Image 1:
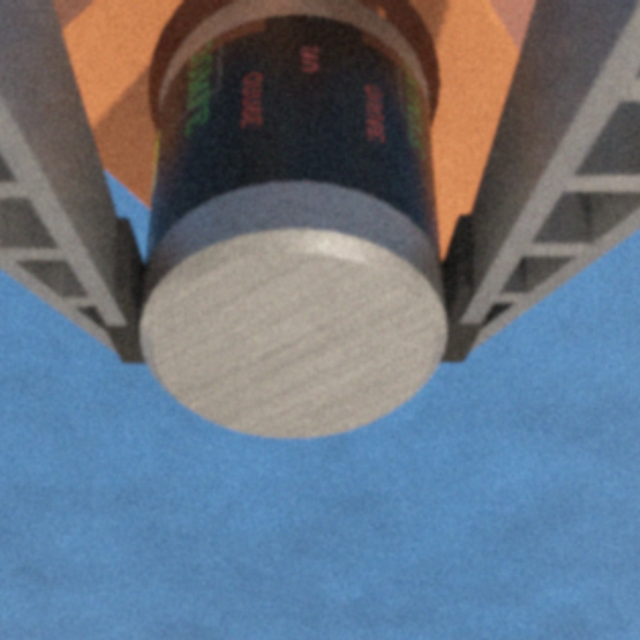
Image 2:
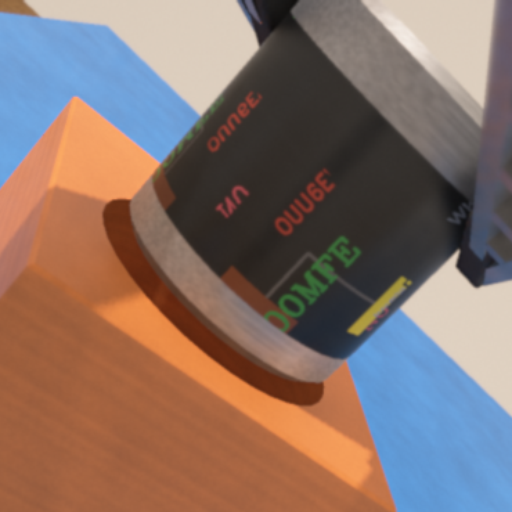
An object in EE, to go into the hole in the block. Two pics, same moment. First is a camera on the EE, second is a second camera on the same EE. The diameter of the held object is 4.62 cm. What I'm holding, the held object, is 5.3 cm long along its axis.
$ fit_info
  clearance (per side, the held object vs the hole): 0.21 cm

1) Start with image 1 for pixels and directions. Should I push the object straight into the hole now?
Yes. It's lined up and straight, so slide it straight in.

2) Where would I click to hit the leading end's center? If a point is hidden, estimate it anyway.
(293, 114)

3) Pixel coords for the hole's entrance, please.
(293, 102)

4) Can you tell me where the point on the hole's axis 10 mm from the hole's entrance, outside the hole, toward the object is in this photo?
(293, 143)

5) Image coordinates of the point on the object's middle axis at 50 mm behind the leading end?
(292, 343)

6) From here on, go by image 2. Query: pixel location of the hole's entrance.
(220, 300)

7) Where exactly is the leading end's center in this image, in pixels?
(229, 294)

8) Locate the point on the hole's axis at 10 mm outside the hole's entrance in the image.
(257, 260)

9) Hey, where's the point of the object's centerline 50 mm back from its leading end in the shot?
(429, 79)

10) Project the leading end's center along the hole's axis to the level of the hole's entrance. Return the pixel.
(223, 300)

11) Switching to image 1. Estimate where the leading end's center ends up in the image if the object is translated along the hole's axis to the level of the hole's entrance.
(293, 107)
